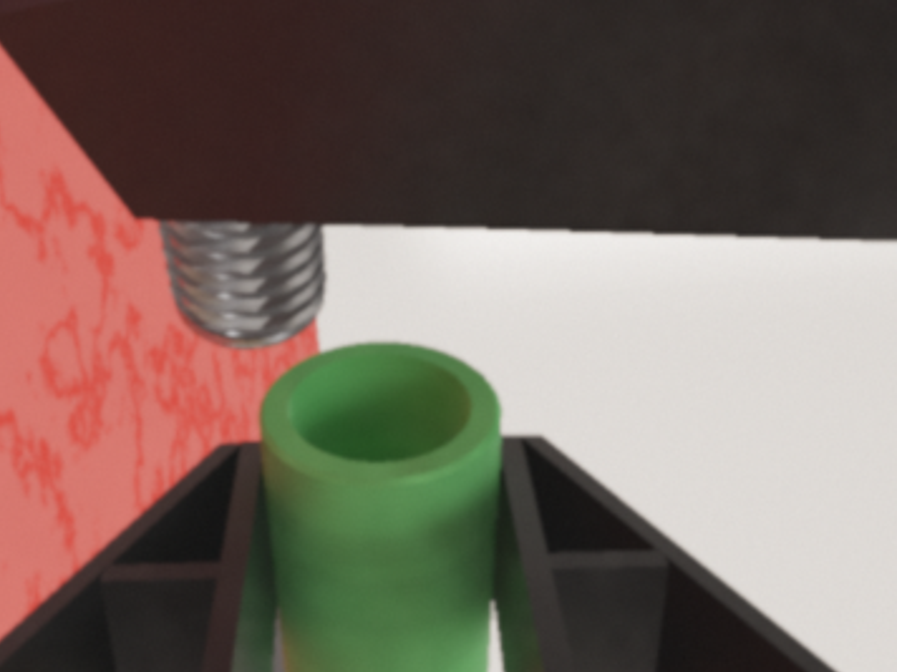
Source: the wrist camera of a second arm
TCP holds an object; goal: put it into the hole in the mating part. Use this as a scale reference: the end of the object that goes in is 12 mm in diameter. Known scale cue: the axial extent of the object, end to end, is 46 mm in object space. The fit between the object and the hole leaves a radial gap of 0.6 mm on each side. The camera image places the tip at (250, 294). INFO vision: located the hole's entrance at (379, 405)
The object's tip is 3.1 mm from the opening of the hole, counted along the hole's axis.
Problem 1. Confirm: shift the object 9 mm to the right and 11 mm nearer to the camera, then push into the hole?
No. Tilt the object's rear end 15° further from the camera, pivoting on its tip. Then make that move, and slide it straight in.
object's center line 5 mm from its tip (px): (244, 246)
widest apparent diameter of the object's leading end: 152 px
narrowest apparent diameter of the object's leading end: 111 px
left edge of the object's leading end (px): (174, 299)
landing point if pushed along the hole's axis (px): (254, 329)
